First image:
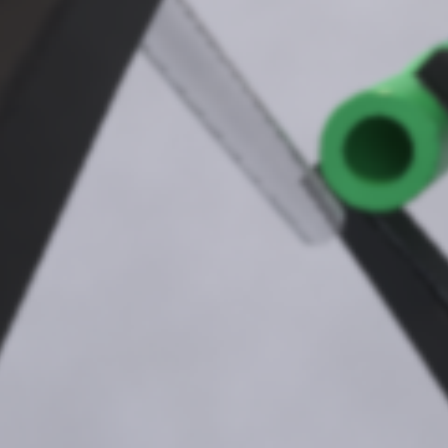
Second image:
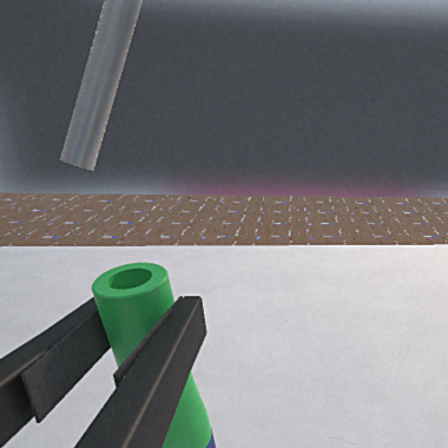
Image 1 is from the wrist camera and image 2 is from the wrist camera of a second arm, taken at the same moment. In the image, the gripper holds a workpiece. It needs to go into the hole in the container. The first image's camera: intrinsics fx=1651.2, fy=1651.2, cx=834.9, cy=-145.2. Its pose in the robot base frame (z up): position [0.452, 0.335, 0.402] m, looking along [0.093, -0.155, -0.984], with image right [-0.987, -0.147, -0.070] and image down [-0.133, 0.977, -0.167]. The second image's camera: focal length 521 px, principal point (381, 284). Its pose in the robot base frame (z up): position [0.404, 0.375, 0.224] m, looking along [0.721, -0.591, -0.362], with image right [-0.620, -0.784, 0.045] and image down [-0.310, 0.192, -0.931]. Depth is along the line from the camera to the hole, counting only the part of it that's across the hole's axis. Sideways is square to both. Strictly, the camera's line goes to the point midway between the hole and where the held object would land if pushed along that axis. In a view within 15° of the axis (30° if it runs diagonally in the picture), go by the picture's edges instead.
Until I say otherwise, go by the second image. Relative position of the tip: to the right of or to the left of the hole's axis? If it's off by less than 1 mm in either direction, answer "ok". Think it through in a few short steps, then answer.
Tip at (77, 164), hole at (130, 278)
Gap along the axis ≈ 28.2 mm
Pushed straight in, it lands at (114, 285)
Its miss has a component of 17.2 px to the left
Scale that way ≈ 4.79 px/mm
Offset = 17.2 / 4.79 = 3.6 mm
=> Left

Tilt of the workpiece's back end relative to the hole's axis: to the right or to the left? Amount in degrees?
Right, 29 degrees

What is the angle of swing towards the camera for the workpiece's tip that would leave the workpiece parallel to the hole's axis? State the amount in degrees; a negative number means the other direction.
-10
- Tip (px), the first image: (318, 222)
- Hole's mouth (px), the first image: (378, 150)
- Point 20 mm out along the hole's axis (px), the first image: (336, 177)
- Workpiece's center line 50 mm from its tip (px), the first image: (178, 45)
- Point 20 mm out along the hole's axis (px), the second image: (106, 197)
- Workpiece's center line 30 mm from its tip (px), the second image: (119, 16)
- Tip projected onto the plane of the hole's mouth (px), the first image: (380, 178)
